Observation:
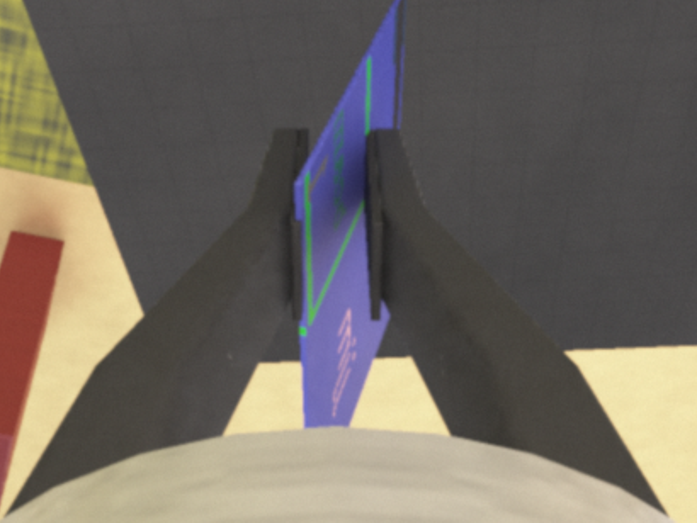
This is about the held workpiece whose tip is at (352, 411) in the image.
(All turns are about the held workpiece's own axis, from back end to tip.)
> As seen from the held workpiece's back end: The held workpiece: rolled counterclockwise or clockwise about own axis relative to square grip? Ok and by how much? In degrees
clockwise, 18°

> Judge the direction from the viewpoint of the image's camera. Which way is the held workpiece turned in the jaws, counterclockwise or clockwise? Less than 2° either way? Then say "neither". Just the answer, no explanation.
clockwise

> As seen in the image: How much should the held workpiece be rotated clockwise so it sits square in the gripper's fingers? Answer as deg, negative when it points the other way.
-18

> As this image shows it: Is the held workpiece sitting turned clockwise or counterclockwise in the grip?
clockwise

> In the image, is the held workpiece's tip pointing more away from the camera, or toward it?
away
